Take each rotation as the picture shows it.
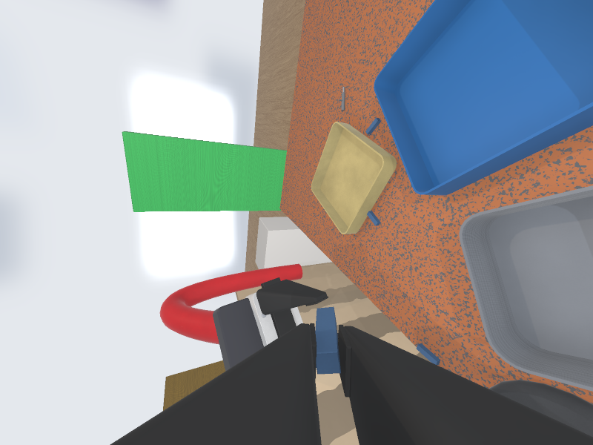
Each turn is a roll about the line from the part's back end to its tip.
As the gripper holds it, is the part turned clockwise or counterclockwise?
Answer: Counterclockwise

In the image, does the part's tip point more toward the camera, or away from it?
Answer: Away
